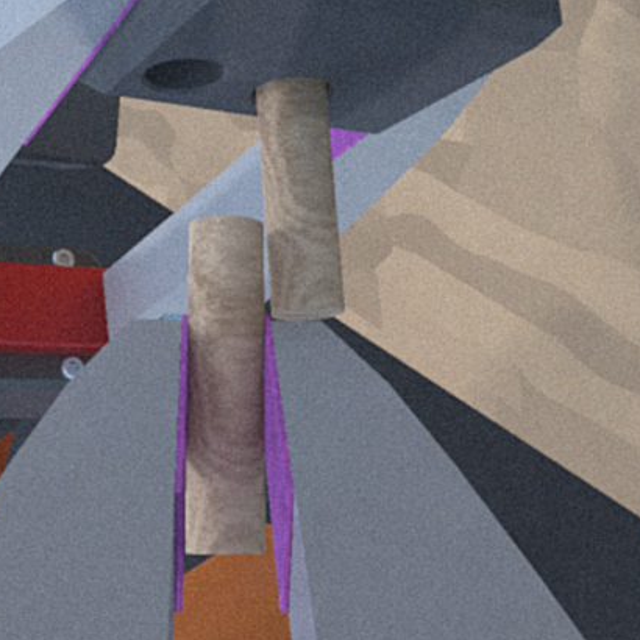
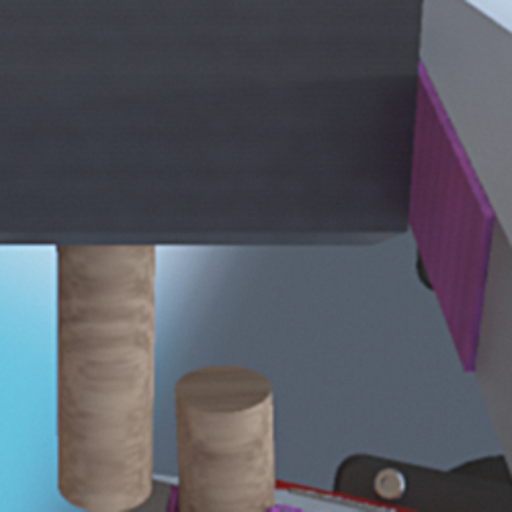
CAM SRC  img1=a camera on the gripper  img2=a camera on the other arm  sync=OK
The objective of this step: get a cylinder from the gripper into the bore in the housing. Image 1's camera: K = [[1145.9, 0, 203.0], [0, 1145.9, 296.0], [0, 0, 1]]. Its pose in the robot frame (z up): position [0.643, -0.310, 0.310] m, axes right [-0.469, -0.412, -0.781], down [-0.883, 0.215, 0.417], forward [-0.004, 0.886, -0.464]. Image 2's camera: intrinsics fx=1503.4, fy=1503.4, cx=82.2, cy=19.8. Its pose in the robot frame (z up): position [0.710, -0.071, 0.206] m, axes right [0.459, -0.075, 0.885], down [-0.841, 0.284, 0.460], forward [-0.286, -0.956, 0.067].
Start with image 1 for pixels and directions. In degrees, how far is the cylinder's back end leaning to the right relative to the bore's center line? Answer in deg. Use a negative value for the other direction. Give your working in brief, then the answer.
Tip at x=226, y=225
30 mm back along its center line: x=225, y=484
If it were straight, that would be at x=242, y=483
The difference has a component of 17.4 px to the left
At about 8.93 px/mm, that's 17.4 / 8.93 = 1.9 mm
Its back end leans asin(1.9 / 30) = 4° that way, so its tip points to the right
So: -4
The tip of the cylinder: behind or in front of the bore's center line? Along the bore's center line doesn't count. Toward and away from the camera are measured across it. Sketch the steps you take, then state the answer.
Image 1: tip at x=226, y=225, bore at x=184, y=77
Image 2: tip at x=222, y=388, bore at x=278, y=205
Let g be the gap along the axis, d the offset away from image 1's camera, and s the offset to the right in image 1
s ≈ 3.9 mm
In image 1 it looks 17.4 mm out along the axis: 0.92 g + 0.39 d - 0.01 s = 17.4
In image 2 it looks -4.4 mm across the axis (right is positive): -0.37 d - 0.93 s = -4.4
Solving: g = 18.1 mm, d = 2.1 mm
So: Behind
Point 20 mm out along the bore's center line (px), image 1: x=194, y=239
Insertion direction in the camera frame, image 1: [-0.06, -0.98, 0.21]
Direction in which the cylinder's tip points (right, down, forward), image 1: [0.01, -0.98, 0.21]
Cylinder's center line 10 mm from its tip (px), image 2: x=226, y=485
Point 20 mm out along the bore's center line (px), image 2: x=270, y=407
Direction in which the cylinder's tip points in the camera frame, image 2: [-0.06, -0.97, -0.26]
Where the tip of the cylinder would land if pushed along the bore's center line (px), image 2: x=228, y=205
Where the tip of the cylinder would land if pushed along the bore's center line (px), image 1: x=217, y=82
